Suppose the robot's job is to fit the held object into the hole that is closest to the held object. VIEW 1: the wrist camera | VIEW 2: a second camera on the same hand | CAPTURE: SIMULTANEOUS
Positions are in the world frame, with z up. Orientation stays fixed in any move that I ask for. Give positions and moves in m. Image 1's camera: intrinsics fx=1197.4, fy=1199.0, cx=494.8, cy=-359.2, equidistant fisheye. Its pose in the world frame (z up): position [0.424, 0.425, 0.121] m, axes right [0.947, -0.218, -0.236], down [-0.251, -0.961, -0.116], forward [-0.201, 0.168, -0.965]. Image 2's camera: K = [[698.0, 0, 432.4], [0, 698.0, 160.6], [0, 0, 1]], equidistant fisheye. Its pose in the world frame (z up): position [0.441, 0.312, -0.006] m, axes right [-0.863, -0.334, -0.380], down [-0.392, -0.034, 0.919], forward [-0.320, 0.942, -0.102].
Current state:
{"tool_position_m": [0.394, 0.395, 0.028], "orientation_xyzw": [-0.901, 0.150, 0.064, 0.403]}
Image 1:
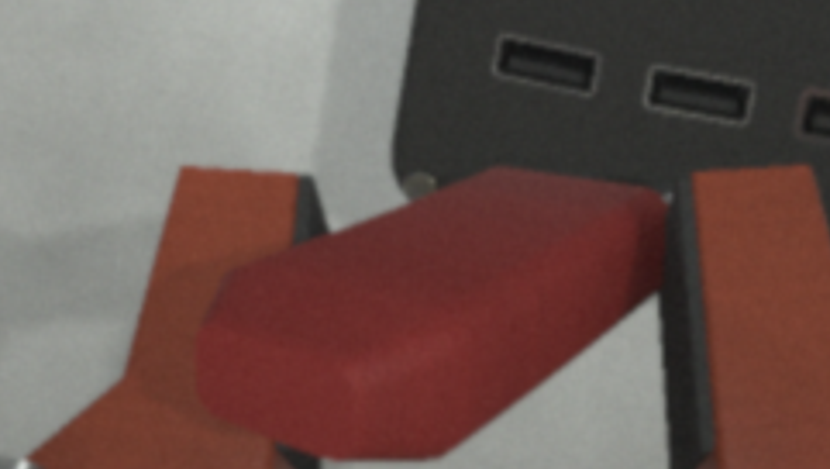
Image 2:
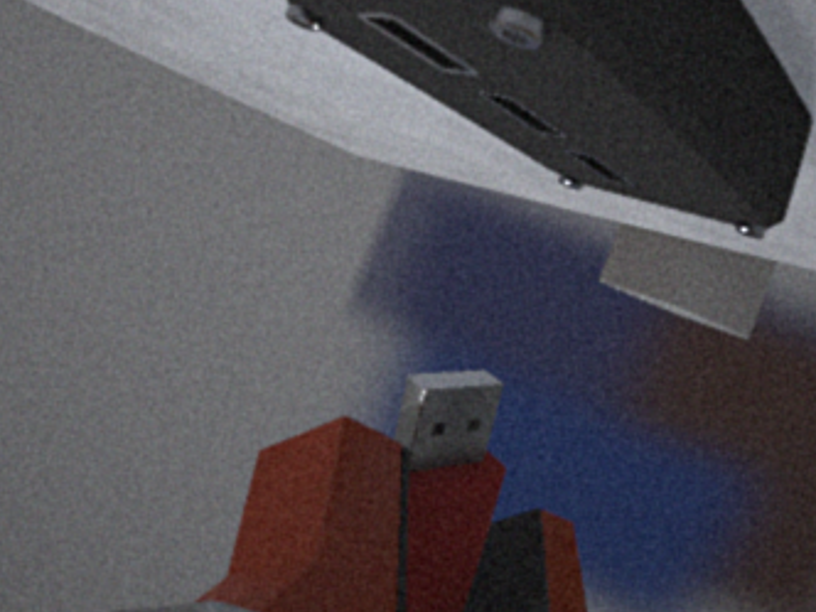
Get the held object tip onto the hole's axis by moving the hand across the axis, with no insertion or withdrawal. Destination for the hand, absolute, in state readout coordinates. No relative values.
[0.399, 0.396, 0.028]

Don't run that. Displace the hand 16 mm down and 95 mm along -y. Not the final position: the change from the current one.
[0.000, -0.095, -0.016]
